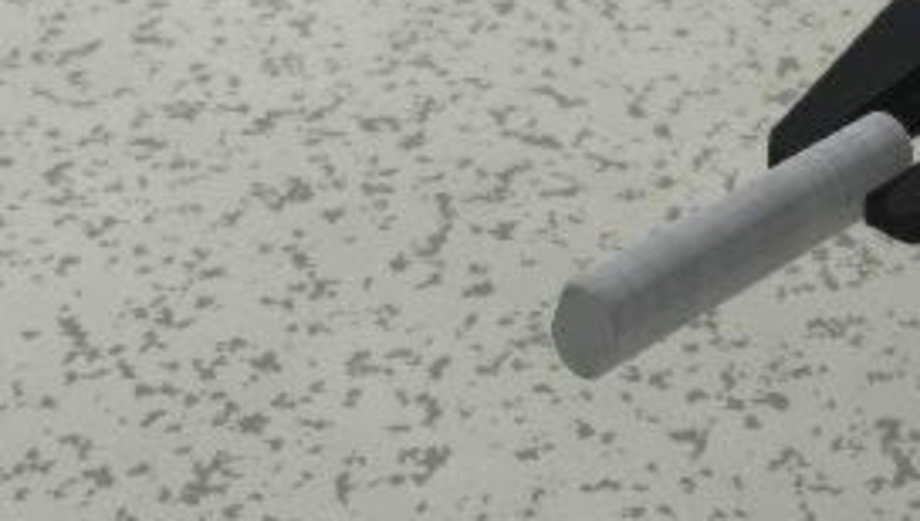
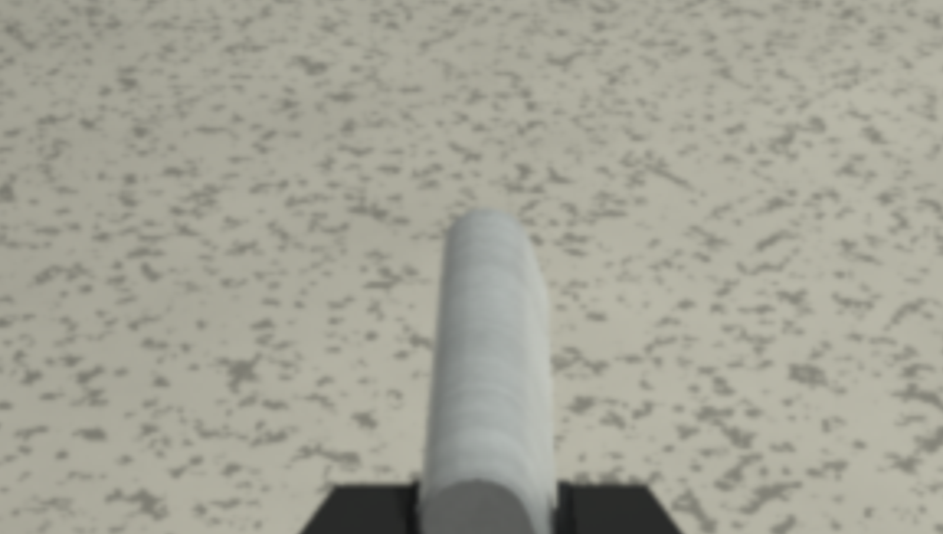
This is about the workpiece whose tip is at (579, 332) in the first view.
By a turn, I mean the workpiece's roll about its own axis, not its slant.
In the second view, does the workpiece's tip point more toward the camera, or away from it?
Away
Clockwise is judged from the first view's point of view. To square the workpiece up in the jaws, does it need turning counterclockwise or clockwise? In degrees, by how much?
Counterclockwise, 18 deg
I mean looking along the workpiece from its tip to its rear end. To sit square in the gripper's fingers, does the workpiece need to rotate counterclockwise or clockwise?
Counterclockwise
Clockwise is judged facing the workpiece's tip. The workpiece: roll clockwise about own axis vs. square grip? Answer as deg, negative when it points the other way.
+18
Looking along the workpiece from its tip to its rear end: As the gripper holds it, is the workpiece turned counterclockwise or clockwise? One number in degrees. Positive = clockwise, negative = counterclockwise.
+18
